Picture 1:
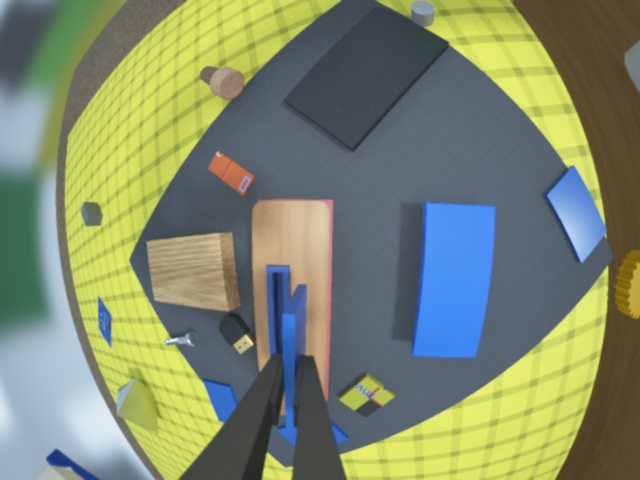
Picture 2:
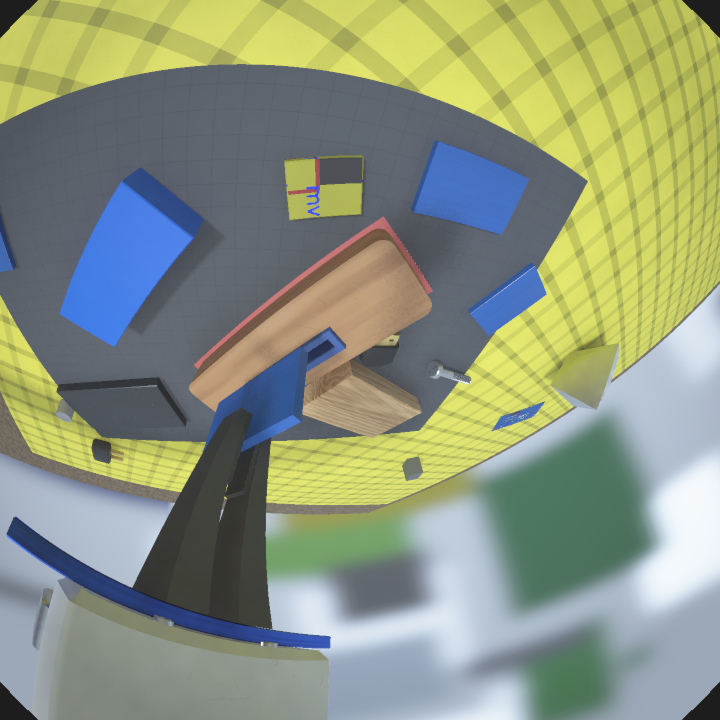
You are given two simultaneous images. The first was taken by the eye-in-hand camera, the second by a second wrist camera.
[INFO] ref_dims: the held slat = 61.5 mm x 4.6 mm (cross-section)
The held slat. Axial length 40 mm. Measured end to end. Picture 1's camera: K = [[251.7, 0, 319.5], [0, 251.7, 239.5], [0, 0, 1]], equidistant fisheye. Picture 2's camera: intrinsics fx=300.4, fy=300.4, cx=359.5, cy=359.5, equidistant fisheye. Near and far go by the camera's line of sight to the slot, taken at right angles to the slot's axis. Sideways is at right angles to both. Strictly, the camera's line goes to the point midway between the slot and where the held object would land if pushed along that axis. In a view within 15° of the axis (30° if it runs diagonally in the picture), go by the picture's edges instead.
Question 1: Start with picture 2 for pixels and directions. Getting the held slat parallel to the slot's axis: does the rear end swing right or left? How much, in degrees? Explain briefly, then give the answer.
Leading end at (258, 380)
30 mm back along its center line: (246, 427)
If it were straight, that would be at (243, 426)
The difference has a component of 3.8 px right
At about 2.33 px/mm, that's 3.8 / 2.33 = 1.6 mm
Its rear end leans asin(1.6 / 30) = 3° that way, so its leading end points left
Answer: left, 3 deg
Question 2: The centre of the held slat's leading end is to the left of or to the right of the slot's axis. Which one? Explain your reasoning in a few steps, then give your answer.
Leading end at (258, 380), slot at (288, 370)
Gap along the axis ≈ 23.2 mm
Pushed straight in, it lands at (268, 352)
Its miss has a component of 25.0 px left
Scale that way ≈ 1.76 px/mm
Offset = 25.0 / 1.76 = 14.2 mm
Answer: left
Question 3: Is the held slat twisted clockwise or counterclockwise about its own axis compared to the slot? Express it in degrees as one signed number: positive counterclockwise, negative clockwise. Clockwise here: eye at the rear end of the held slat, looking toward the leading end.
-1
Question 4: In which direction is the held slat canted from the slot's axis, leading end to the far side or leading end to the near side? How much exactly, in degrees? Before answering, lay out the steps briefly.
If it were straight, the held slat would be seen about 44° from end-on
It's seen about 44° from end-on
Its rear end leans 44 - 44 = 0°
Answer: 0 deg
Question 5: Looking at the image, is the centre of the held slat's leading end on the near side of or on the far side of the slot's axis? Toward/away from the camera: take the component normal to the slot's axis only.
near side
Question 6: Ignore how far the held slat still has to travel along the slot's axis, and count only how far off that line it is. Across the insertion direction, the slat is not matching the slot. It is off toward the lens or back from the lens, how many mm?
Toward the lens, 8.3 mm.
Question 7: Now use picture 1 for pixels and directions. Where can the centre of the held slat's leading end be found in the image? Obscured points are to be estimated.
(301, 337)
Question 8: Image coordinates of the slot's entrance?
(278, 320)
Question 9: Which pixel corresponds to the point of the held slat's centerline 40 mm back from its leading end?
(289, 382)
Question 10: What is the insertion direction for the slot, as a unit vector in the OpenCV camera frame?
[0.01, -0.08, 1.00]
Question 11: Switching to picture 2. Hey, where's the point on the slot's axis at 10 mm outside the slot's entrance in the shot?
(286, 382)
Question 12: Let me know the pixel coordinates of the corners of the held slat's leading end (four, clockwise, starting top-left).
(219, 402), (301, 346), (308, 352), (225, 407)
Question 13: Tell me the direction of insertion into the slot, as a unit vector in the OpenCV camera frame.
[-0.02, -0.61, 0.79]
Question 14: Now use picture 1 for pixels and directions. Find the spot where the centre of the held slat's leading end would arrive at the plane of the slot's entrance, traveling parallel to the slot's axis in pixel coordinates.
(304, 321)
